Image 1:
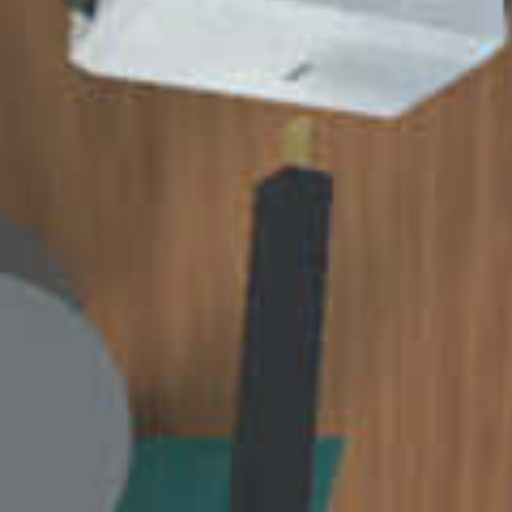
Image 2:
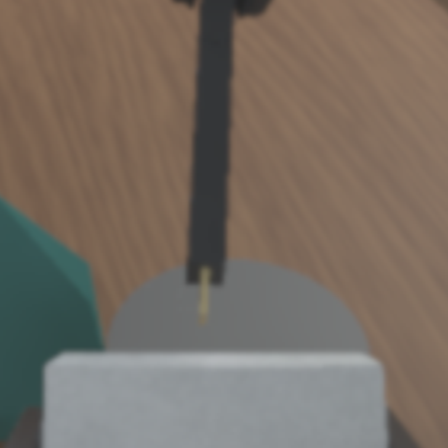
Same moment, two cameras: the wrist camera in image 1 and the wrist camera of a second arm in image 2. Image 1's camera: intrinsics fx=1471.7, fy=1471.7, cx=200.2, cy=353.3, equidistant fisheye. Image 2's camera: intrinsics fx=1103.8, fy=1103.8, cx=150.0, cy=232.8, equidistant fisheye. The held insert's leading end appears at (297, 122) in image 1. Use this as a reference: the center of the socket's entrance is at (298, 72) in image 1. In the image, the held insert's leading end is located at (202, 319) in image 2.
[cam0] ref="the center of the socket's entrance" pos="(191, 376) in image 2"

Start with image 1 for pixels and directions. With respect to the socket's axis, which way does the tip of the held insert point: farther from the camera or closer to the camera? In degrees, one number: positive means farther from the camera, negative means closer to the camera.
1

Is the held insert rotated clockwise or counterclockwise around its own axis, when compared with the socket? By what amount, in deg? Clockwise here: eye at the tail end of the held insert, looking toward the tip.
Can't tell exactly from this view: probably between 15° clockwise and 26° counterclockwise. I'd look again from closer, or from another side.

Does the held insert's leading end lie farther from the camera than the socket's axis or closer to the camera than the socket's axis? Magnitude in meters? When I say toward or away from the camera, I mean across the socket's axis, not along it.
closer, 0.0029 m

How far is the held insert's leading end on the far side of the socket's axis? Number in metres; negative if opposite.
-0.0029
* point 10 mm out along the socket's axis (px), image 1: (297, 177)
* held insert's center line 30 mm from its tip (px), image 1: (271, 459)
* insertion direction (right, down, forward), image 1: [0.03, -0.99, 0.16]
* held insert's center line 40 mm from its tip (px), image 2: (216, 14)
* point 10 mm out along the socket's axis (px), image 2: (191, 291)
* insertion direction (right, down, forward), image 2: [0.00, 0.93, -0.37]
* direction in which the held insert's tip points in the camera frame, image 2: [-0.06, 0.93, -0.37]
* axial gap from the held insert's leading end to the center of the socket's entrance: 0.0058 m
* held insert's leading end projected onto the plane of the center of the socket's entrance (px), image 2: (203, 370)
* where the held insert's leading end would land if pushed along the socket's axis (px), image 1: (298, 61)
